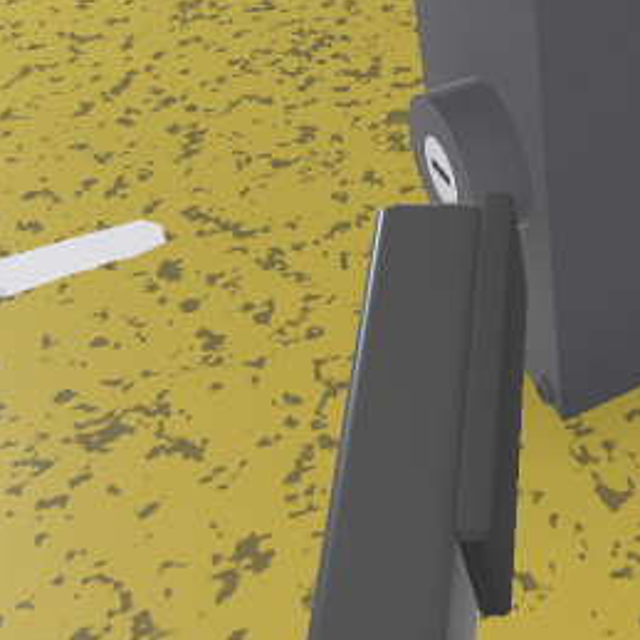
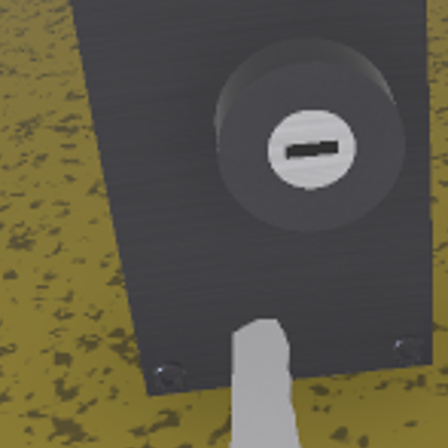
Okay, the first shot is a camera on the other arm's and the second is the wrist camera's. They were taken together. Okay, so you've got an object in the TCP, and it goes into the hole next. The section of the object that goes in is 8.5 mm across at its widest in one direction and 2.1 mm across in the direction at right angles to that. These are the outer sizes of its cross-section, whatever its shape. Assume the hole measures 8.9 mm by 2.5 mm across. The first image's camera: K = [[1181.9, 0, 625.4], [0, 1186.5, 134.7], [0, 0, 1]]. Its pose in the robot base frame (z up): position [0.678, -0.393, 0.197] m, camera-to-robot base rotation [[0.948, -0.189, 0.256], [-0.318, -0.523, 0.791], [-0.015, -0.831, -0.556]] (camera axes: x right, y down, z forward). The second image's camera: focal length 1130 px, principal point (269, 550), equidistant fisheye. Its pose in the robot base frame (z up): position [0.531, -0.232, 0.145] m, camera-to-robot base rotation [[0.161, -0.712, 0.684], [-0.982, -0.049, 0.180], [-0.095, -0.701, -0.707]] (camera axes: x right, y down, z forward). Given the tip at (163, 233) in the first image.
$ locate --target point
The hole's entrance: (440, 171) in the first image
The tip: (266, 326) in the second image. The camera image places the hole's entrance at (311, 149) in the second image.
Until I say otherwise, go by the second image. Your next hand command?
Tilt the object's rear end 2.7° right, pivoting on its tip. Twist it 5.2° counterclockwise, as seen from its rear end. Shift the object 10.7 mm right. Then push it straight in.
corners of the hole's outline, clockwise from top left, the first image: (430, 155), (449, 177), (451, 188), (432, 166)
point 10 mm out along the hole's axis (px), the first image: (392, 188)
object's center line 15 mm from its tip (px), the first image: (75, 258)
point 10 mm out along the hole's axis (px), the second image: (317, 175)
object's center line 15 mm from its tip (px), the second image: (268, 395)
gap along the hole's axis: 50.4 mm
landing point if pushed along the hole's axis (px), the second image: (248, 159)
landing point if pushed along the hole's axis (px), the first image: (419, 148)
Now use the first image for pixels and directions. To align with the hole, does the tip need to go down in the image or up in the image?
down
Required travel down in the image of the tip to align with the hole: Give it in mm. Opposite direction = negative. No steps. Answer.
5.7
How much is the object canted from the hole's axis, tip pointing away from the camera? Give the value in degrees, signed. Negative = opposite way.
-1.6
